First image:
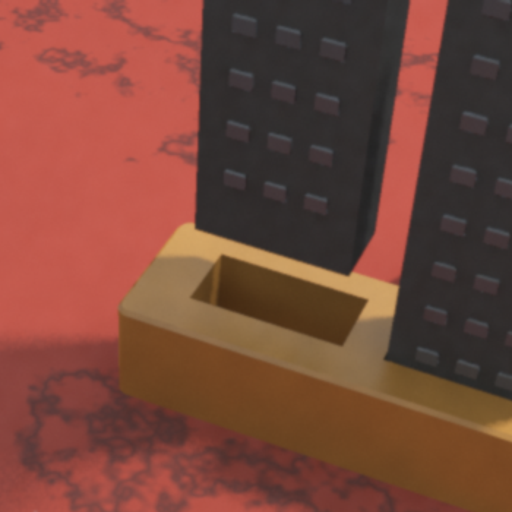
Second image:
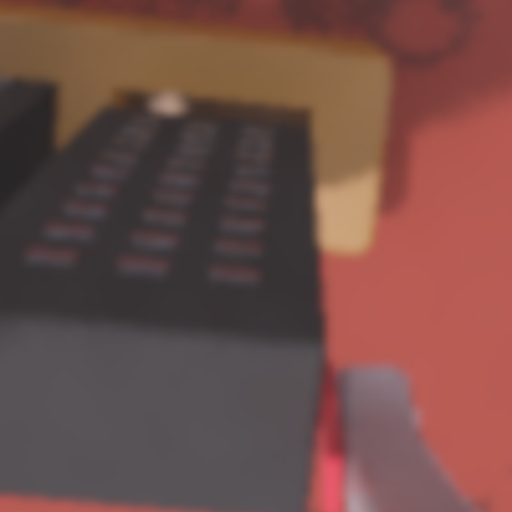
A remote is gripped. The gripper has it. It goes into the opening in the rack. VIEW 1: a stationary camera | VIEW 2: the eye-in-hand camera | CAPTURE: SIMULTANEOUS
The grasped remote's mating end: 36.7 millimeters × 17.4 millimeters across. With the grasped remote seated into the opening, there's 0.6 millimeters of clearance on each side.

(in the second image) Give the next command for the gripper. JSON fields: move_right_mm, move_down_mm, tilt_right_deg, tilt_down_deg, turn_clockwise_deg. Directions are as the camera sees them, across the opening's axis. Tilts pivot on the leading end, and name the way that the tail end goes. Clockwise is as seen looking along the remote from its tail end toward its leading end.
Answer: {"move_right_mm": -0.2, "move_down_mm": 0.0, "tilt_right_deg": 0, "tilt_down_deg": 0, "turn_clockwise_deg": 0}
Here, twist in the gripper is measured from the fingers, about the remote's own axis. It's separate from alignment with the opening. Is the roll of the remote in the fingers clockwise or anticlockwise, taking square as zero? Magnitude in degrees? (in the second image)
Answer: Clockwise, 5°
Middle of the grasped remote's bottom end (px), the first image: [285, 233]
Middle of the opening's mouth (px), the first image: [279, 298]
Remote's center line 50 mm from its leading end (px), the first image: [304, 31]
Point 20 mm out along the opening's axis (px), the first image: [286, 229]
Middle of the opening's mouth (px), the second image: [208, 146]
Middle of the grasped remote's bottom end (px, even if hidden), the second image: [203, 163]
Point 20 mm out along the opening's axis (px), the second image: [202, 164]
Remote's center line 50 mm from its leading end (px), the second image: [182, 223]
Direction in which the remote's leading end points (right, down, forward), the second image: [-0.02, -0.22, 0.98]
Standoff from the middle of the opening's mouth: 18.9 mm
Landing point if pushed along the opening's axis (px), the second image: [209, 146]
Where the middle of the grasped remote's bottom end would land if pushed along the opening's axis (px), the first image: [279, 298]
